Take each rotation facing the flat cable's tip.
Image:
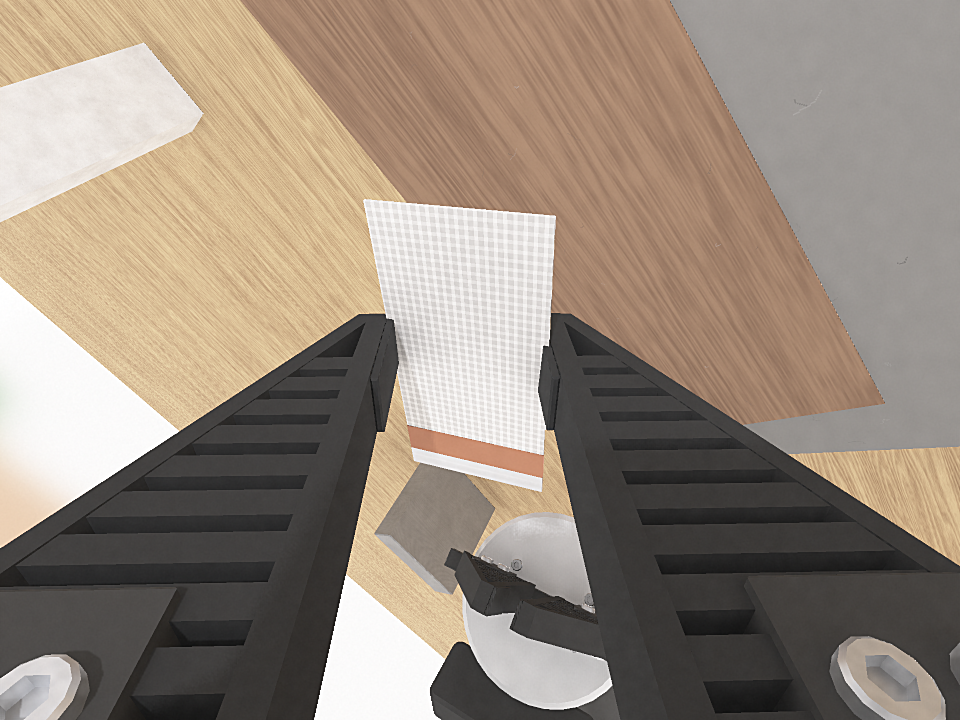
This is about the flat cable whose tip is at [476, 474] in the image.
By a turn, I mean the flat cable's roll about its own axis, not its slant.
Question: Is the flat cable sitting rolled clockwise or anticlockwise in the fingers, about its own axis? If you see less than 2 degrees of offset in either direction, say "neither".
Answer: Anticlockwise
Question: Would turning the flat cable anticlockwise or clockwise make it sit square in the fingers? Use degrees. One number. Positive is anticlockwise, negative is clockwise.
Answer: -20
